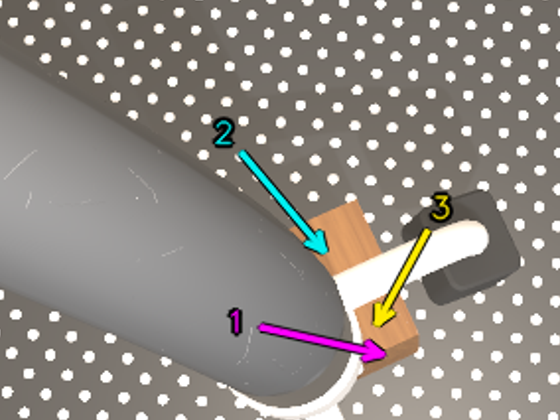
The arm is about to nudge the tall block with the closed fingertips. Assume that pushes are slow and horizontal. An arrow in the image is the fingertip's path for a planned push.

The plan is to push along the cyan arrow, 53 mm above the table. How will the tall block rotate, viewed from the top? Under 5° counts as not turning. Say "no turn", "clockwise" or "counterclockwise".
no turn
